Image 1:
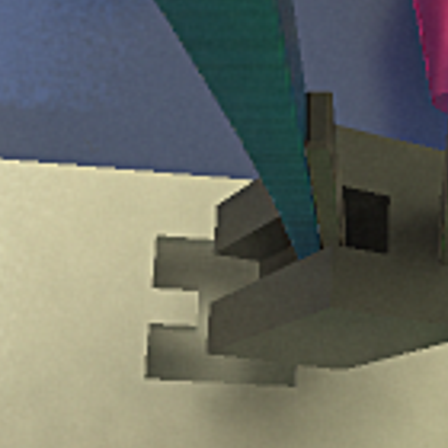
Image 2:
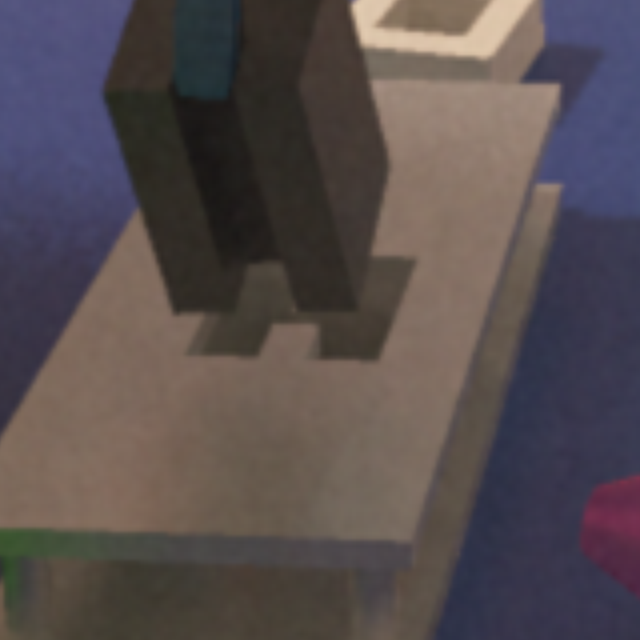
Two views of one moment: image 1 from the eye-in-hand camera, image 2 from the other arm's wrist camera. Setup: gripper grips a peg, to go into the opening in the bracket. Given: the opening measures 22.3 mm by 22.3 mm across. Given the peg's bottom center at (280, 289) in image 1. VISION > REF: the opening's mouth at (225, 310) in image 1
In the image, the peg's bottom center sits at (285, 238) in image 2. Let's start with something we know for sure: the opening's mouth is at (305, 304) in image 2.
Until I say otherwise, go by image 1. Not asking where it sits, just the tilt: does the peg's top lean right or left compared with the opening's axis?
Right
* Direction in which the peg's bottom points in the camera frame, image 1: [-0.51, 0.21, 0.83]
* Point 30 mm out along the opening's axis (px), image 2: (294, 72)
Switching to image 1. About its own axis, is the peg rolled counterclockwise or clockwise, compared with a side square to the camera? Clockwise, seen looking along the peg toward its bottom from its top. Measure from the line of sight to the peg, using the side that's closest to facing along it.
Clockwise
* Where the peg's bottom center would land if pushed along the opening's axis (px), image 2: (290, 338)
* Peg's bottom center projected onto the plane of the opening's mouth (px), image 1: (272, 313)
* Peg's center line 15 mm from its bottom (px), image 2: (259, 148)
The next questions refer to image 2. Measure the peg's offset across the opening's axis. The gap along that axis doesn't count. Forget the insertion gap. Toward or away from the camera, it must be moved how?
Away from the camera
